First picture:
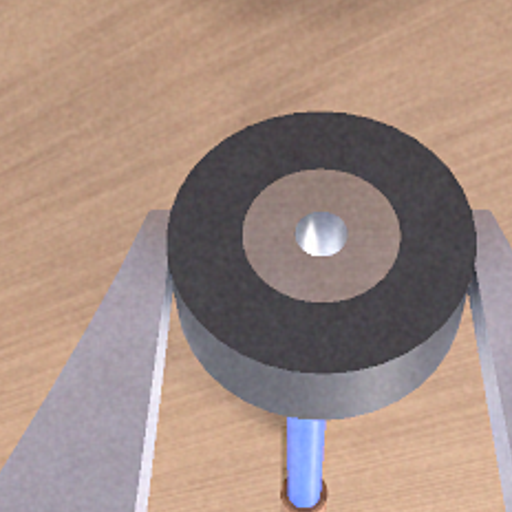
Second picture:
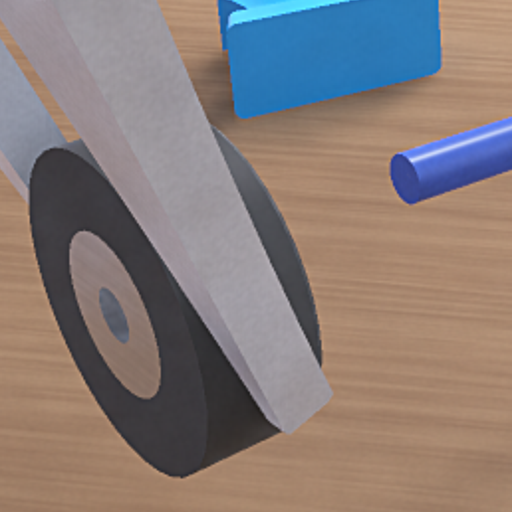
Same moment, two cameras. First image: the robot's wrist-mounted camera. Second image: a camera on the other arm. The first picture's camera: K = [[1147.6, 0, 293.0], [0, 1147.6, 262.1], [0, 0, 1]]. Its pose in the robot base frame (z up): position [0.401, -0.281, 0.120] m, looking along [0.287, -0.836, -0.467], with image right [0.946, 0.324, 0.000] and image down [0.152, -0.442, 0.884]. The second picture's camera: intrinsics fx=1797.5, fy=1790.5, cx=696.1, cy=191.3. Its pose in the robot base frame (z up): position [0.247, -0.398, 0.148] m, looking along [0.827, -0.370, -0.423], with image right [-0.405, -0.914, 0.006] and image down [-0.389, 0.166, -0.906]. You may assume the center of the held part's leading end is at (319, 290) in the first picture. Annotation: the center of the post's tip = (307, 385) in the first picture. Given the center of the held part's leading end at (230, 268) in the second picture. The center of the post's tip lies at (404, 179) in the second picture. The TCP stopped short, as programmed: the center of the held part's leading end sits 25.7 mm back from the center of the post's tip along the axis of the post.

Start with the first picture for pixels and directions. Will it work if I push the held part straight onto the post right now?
No. Tilt the held part's tail end 3 deg closer to the camera, pivoting on its leading end. Shift the held part 1.4 mm left and 5.2 mm closer to the camera. Then push it straight on.
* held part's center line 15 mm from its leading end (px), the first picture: (321, 237)
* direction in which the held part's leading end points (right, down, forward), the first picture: [0.00, 0.51, 0.86]
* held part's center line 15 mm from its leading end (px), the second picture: (121, 312)
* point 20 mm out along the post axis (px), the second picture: (273, 223)
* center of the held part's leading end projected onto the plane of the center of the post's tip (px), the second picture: (400, 209)
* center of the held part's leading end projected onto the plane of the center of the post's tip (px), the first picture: (316, 357)
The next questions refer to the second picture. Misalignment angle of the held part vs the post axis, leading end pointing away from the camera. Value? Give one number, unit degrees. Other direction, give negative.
-1
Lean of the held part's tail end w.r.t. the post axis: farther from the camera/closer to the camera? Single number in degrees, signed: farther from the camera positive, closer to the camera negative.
1
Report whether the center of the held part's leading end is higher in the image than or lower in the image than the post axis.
lower
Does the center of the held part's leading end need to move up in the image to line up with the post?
yes
